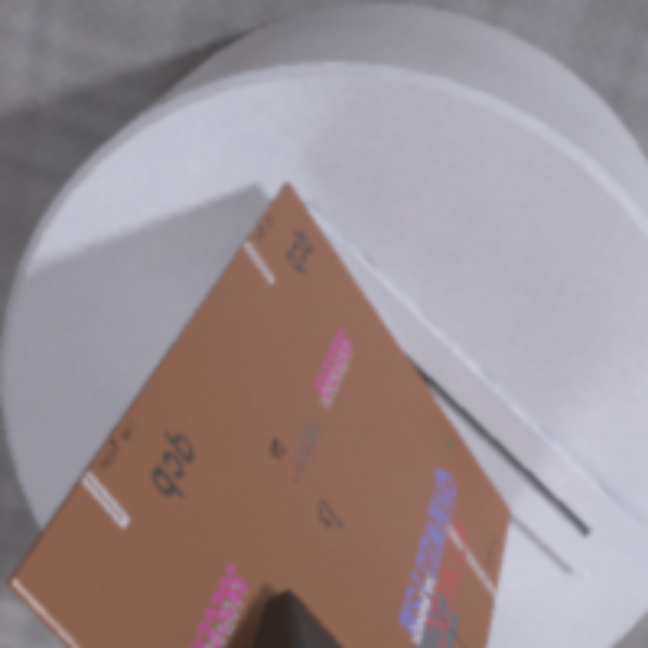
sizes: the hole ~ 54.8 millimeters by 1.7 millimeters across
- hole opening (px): (454, 407)
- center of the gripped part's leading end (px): (405, 358)
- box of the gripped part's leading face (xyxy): [289, 190, 506, 505]
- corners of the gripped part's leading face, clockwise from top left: (289, 193), (295, 190), (506, 502), (501, 505)
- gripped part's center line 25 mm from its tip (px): (372, 451)
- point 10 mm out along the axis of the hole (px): (449, 438)
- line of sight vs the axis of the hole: 24°
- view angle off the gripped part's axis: 27°
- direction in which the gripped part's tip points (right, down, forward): [0.12, -0.61, 0.78]
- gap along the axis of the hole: 1.9 mm
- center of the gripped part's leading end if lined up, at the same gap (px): (453, 413)
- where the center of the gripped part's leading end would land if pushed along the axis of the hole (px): (407, 353)
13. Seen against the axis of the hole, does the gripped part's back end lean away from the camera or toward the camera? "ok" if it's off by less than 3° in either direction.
away
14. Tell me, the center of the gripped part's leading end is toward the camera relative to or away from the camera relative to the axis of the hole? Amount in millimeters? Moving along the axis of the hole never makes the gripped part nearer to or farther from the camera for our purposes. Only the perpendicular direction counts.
6.3 mm toward
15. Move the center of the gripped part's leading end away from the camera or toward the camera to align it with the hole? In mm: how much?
6.3 mm away
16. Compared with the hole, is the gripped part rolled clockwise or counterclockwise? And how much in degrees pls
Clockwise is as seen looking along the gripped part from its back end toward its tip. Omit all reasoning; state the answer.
13° clockwise
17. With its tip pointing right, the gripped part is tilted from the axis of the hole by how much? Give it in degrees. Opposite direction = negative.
+3
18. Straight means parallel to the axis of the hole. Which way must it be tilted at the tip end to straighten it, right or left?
left
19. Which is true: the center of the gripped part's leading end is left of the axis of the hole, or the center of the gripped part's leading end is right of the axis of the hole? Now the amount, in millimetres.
7.7 mm left
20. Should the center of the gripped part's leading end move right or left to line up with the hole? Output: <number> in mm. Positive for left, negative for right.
-7.7
